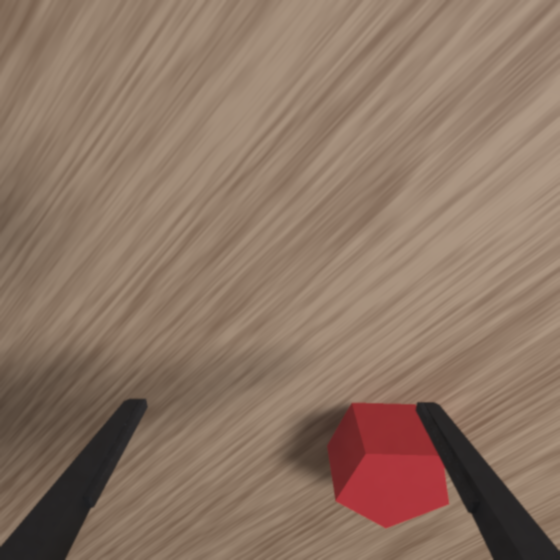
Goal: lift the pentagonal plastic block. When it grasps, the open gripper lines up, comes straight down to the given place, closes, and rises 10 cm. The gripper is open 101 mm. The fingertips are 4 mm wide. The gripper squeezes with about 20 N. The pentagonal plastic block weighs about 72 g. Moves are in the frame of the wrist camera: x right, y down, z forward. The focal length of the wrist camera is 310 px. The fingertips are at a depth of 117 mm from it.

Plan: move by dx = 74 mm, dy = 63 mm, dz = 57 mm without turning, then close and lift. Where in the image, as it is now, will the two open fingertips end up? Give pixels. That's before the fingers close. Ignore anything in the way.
(323, 474) and (504, 477)

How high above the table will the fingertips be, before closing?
21 mm

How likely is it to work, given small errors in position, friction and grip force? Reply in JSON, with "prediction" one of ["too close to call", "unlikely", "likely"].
{"prediction": "likely"}

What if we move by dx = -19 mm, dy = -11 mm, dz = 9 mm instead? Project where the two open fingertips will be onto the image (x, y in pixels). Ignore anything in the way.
(109, 367) and (357, 370)

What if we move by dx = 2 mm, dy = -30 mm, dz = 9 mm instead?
(163, 320) and (412, 322)
